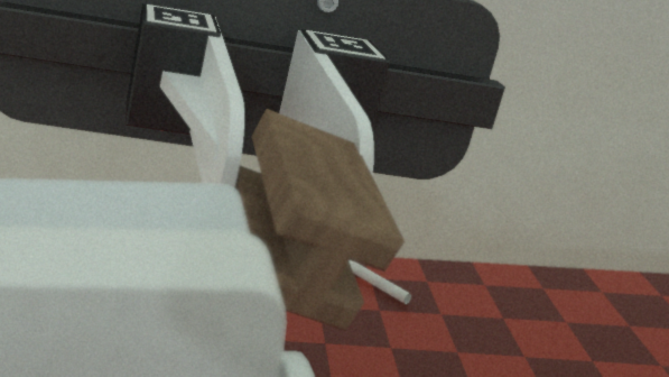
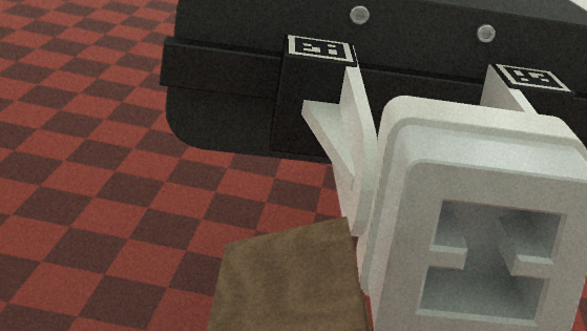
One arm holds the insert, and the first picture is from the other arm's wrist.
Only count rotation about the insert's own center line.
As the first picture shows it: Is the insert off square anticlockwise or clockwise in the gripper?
clockwise
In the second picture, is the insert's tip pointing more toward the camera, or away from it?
away
